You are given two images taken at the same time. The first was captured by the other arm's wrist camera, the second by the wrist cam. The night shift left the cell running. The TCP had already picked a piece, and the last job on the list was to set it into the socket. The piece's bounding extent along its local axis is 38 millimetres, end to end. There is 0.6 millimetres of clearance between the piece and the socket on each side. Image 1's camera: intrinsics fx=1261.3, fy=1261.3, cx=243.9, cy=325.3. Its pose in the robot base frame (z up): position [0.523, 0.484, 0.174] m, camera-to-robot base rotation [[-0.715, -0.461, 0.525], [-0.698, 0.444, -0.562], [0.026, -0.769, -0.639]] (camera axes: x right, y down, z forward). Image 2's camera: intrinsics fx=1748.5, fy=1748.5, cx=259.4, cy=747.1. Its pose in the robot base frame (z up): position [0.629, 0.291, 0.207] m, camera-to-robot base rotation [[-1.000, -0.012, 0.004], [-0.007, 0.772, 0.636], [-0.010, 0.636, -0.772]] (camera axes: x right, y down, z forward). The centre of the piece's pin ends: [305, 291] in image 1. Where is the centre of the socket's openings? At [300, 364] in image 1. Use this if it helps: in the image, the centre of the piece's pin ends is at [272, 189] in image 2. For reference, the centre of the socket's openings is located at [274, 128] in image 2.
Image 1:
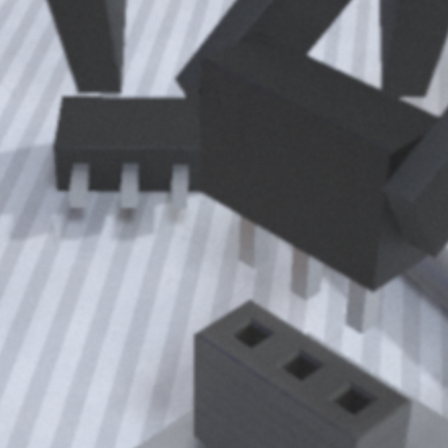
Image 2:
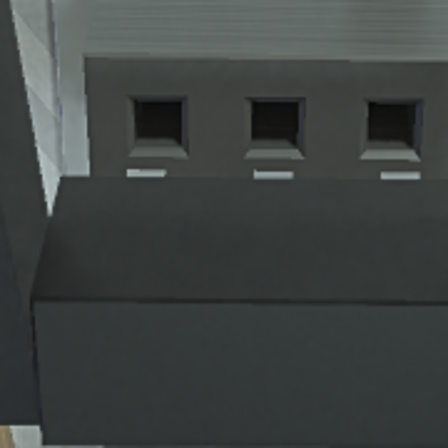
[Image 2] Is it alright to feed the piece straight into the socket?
Yes. It's lined up and straight, so slide it straight in.
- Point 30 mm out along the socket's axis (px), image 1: [310, 223]
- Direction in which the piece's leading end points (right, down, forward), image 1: [-0.03, 0.77, 0.64]
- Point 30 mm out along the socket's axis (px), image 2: [273, 249]
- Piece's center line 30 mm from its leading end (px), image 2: [271, 331]
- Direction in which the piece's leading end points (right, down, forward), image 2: [0.01, -0.63, 0.77]
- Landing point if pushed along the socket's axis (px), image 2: [273, 128]
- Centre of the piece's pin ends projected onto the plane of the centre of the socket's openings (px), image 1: [299, 364]
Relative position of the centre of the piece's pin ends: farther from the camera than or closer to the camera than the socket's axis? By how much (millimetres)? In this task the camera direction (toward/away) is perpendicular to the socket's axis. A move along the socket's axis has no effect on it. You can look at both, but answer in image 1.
0 mm
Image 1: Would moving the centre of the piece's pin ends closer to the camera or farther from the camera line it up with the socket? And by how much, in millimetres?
0 mm
